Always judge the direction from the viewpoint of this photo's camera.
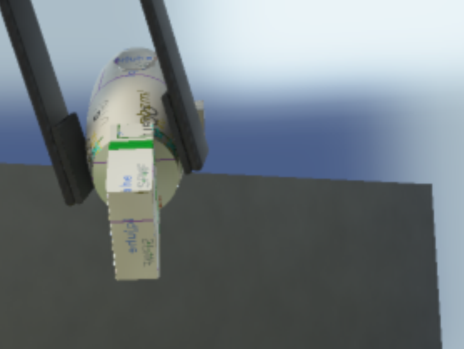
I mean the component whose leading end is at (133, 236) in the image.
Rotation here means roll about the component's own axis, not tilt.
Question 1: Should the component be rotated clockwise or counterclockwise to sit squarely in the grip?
Counterclockwise
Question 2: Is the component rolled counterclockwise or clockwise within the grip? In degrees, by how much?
16 deg clockwise
